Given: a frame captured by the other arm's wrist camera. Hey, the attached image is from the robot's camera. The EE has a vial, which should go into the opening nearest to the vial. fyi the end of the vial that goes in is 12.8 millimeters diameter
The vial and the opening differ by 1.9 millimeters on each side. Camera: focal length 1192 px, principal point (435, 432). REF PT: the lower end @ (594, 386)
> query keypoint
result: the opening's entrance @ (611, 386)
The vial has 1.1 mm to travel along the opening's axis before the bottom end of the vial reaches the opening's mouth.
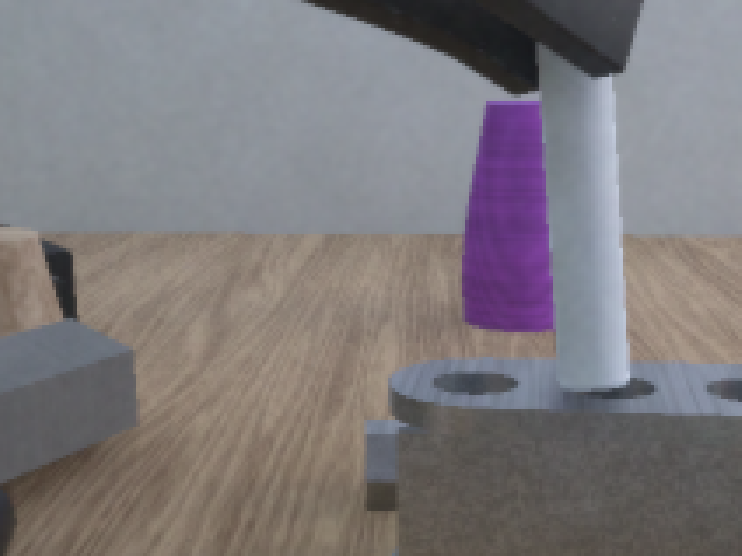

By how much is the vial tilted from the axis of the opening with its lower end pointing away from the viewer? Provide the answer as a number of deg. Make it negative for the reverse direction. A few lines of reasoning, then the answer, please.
If it were straight, the vial would be seen about 75° from end-on
It's seen about 82° from end-on
Its top leans 82 - 75 = 7° away from the viewer, so its lower end points toward the viewer
=> -7

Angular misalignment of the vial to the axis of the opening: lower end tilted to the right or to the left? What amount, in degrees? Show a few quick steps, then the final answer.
Lower end at (594, 386)
50 mm back along its center line: (577, 107)
If it were straight, that would be at (607, 104)
The difference has a component of 30.7 px to the left
At about 5.78 px/mm, that's 30.7 / 5.78 = 5.3 mm
Its top leans asin(5.3 / 50) = 6° that way, so its lower end points to the right
=> right, 6 degrees
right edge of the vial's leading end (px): (626, 384)
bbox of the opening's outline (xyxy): [567, 375, 656, 398]
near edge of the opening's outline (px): (611, 398)
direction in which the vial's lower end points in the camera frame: [0.08, 0.98, 0.16]
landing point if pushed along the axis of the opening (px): (594, 392)
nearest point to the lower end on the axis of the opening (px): (611, 380)
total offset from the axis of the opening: 5.3 mm
